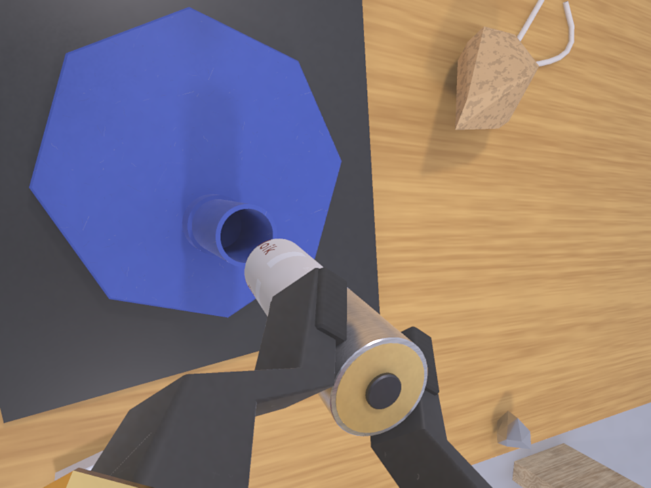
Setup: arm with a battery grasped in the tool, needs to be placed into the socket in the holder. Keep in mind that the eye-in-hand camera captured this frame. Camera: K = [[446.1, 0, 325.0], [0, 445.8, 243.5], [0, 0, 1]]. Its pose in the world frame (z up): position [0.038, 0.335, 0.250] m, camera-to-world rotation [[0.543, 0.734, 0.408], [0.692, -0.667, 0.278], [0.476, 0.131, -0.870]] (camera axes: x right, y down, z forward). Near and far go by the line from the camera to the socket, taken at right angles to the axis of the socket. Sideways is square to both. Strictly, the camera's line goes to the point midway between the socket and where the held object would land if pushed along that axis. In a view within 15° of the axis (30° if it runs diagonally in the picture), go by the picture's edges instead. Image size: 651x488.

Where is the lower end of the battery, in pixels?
[276, 269]

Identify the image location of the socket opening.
[247, 236]

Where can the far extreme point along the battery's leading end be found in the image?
[302, 280]

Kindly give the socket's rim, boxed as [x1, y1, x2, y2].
[220, 208, 273, 262]

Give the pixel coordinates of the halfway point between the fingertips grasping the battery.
[353, 320]

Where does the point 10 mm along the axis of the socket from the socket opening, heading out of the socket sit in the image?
[255, 238]

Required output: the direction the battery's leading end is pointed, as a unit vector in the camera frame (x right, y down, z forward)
[-0.38, -0.27, 0.88]

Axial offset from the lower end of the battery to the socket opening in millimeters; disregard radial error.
40 mm

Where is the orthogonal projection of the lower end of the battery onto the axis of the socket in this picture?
[287, 250]

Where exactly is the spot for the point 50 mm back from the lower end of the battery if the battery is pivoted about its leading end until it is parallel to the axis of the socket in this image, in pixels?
[358, 308]

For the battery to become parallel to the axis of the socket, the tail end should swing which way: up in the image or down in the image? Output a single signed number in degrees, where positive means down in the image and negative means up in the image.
-10

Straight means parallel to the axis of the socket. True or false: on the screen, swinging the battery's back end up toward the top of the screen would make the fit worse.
False

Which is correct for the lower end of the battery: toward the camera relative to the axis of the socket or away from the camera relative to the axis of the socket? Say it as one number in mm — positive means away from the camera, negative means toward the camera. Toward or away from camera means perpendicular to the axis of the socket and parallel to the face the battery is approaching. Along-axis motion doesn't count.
-1

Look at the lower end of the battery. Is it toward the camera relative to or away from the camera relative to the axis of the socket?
toward

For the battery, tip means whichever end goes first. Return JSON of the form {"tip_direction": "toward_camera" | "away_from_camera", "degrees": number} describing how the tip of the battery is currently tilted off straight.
{"tip_direction": "away_from_camera", "degrees": 2}

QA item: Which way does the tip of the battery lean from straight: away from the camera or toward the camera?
The tip leans 2° away from the camera.

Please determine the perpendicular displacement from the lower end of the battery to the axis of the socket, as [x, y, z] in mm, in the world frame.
[-2.3, 6.9, 0.0]

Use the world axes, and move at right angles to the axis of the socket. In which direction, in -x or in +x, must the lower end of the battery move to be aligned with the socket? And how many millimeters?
-x, 2 mm

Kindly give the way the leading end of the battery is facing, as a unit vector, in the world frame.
[-0.05, 0.16, -0.99]

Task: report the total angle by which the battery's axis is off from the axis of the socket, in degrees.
10°
